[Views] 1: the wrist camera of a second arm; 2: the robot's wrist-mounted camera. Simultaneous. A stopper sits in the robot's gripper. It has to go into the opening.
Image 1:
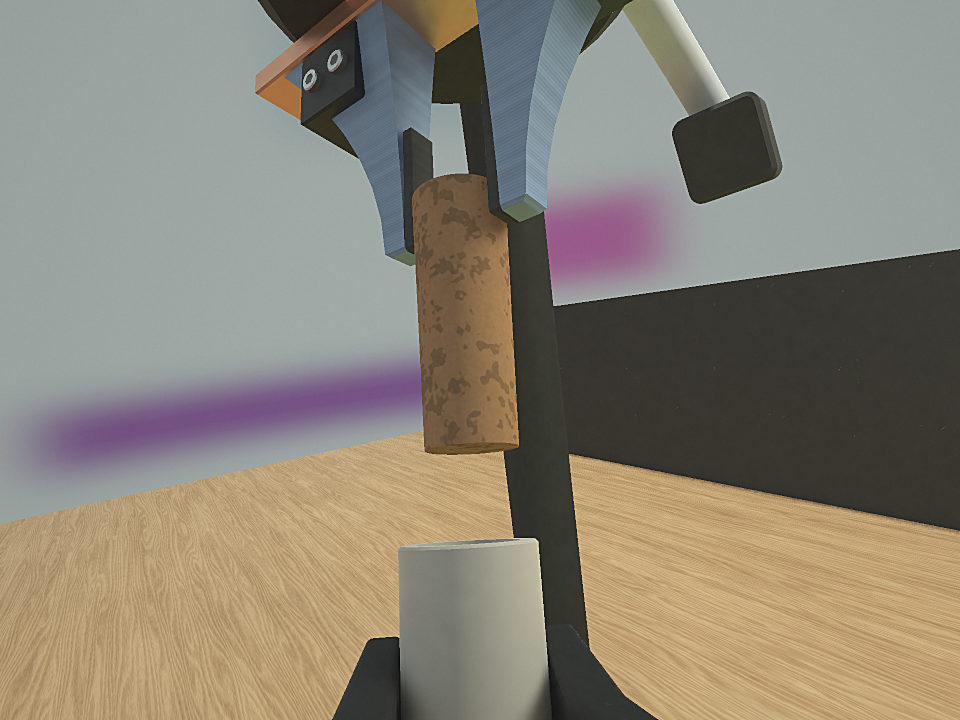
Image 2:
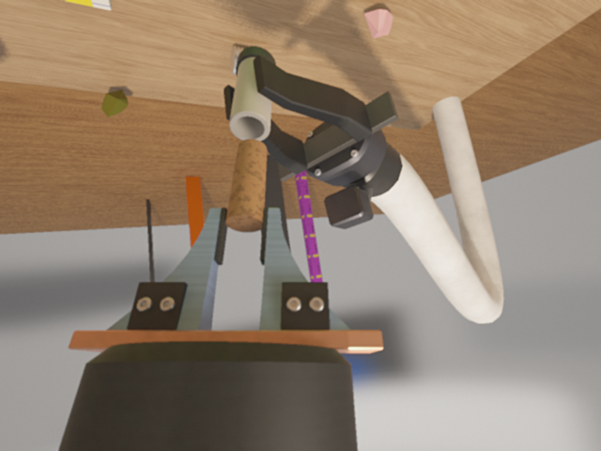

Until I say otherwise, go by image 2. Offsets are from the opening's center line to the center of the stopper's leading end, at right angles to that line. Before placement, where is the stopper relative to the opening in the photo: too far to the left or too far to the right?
It's too far to the right.
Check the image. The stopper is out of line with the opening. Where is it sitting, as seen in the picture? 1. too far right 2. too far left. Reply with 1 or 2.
1
